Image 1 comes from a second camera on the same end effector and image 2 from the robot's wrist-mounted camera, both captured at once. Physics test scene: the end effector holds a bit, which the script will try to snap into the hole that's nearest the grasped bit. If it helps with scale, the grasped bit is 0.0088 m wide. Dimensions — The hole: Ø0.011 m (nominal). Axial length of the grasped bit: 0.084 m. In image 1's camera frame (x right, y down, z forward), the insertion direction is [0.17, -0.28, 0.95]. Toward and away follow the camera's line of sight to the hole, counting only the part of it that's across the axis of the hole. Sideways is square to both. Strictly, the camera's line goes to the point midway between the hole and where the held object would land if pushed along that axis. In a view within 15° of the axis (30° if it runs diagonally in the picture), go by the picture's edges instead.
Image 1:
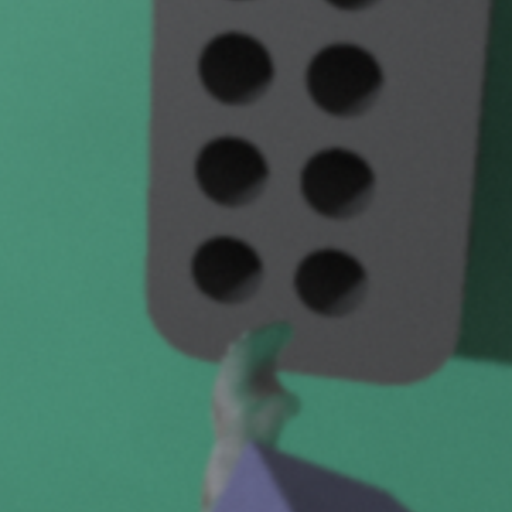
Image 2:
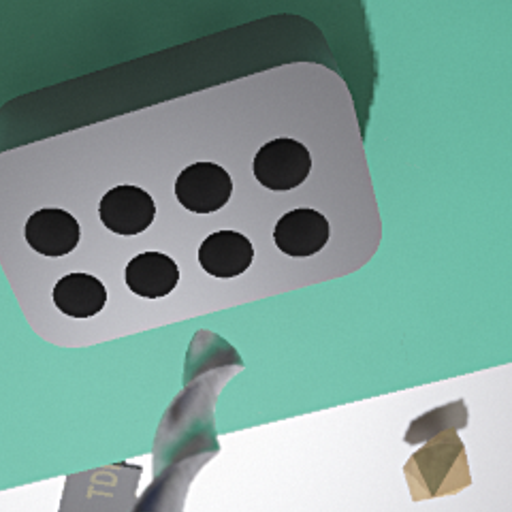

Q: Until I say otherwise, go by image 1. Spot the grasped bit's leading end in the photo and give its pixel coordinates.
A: (258, 346)

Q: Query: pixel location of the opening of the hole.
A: (337, 183)

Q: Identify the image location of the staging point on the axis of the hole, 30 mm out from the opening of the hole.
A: (301, 270)

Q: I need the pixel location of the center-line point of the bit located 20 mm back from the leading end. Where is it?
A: (257, 412)

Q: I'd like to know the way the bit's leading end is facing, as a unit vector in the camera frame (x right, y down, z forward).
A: [-0.02, -0.13, 0.99]

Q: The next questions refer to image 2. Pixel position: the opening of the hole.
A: (203, 187)

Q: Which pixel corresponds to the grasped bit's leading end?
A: (218, 349)

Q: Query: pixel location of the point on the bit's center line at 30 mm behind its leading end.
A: (181, 461)

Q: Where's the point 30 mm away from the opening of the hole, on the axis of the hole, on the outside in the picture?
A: (211, 268)

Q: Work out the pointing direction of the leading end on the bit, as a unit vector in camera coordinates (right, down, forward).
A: [0.22, -0.41, 0.89]

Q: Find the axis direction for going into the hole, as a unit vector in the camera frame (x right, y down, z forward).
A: [0.00, -0.52, 0.85]

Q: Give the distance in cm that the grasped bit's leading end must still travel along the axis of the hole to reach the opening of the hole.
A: 5.16 cm

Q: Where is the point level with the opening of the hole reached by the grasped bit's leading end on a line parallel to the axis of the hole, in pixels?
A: (202, 192)

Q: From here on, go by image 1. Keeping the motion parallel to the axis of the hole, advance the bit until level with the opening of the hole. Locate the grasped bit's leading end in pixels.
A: (331, 180)

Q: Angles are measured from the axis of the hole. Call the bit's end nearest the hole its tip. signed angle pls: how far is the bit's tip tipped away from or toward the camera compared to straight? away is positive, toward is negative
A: +12°

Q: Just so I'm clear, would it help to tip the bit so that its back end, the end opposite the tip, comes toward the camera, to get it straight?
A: No

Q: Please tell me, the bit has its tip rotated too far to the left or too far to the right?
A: Too far to the left.

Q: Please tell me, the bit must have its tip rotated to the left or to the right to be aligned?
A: To the right.

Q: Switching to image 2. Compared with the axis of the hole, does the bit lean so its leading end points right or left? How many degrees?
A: right, 11 deg

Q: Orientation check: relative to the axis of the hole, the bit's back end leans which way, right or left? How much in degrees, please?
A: left, 11 deg

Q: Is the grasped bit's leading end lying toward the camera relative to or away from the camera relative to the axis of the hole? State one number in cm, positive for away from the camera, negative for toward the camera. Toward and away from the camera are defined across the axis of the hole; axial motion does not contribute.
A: 0.10
